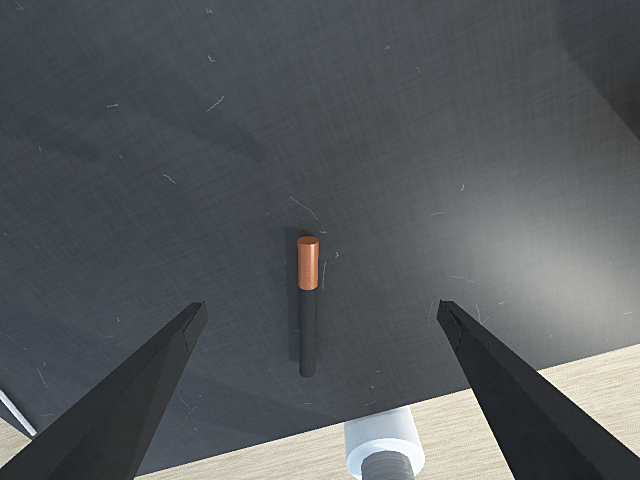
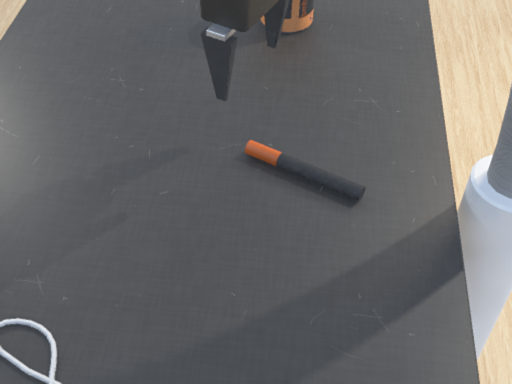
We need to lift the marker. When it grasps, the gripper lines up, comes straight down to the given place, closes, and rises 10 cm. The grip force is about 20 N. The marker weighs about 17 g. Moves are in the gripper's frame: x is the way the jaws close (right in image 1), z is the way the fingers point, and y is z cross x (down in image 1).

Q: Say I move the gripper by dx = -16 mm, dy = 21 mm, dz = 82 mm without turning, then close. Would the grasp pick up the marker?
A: No

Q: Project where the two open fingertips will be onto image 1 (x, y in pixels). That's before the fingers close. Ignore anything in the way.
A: (233, 262) and (368, 261)
